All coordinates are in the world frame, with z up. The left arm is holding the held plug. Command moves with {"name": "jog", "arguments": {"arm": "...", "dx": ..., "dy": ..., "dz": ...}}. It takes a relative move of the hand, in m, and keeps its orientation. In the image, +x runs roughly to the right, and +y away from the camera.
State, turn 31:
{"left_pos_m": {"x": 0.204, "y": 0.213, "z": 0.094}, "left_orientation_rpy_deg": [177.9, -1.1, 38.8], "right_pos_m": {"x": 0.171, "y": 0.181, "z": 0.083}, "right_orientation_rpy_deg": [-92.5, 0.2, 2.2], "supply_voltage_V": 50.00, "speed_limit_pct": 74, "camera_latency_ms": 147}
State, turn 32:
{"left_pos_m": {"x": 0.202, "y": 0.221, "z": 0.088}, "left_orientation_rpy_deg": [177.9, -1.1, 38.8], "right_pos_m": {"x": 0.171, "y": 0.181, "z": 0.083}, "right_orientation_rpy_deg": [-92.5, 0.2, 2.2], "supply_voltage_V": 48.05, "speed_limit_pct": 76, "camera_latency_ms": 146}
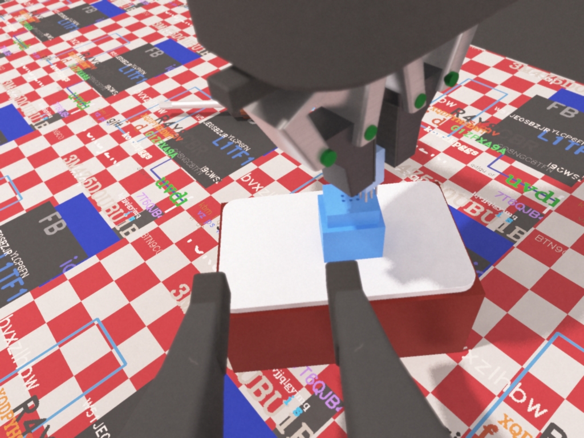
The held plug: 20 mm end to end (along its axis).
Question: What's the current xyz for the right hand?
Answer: {"x": 0.171, "y": 0.181, "z": 0.083}
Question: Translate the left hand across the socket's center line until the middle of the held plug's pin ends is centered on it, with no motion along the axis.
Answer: {"name": "jog", "arguments": {"arm": "left", "dx": -0.006, "dy": 0.003, "dz": 0.000}}
